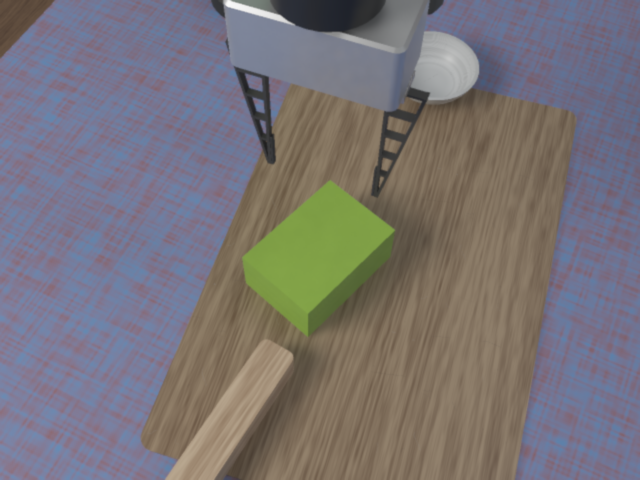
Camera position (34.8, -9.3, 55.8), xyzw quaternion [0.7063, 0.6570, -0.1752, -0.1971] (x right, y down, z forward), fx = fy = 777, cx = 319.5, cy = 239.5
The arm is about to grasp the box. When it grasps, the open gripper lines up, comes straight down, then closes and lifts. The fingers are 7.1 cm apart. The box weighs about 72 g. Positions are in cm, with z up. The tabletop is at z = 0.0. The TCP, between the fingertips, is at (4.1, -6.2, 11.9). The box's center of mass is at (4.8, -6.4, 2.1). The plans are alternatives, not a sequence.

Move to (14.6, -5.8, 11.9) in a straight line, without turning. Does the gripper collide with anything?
No

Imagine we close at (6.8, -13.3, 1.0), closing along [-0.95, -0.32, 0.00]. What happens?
The fingers miss it, and close on air.

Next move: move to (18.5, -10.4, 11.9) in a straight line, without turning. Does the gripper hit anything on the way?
No.
